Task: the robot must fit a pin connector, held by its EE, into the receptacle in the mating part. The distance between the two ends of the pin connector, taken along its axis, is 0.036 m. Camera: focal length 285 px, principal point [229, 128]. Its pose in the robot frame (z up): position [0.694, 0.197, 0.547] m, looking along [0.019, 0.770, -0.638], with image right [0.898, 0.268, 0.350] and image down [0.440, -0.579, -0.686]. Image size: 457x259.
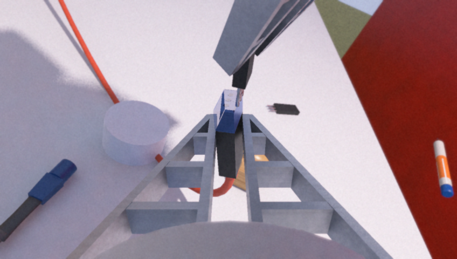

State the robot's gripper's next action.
Swing the pin connector's back end 7° left, pivoting on its tip. Move the pin connector 3.9 mm left and 1.1 mm to the far side. Then push it straight in.
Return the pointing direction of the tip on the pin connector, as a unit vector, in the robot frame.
[0.27, 0.03, -0.96]
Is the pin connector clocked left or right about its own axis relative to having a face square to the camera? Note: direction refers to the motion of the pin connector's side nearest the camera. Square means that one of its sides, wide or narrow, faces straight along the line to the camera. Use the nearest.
left
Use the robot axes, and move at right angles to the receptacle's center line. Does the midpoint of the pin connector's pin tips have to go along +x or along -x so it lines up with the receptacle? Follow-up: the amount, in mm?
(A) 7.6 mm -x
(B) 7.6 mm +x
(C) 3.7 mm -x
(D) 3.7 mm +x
C
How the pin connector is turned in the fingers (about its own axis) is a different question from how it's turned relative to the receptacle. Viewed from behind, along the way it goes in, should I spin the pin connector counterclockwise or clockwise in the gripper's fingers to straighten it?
clockwise
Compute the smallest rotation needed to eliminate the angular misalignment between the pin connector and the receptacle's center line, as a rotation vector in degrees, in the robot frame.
[0, -7, 0]
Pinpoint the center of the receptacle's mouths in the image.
[228, 99]
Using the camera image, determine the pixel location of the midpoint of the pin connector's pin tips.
[239, 100]
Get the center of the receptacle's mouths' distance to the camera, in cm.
10.3 cm
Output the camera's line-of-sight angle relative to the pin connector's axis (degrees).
56°
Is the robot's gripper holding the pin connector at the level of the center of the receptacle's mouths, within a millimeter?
yes
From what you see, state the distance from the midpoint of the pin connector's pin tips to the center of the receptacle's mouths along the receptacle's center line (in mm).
0.2 mm
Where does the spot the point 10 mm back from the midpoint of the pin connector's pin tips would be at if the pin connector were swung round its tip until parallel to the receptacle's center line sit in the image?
[238, 75]
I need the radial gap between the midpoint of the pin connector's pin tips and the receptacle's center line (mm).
4.0 mm
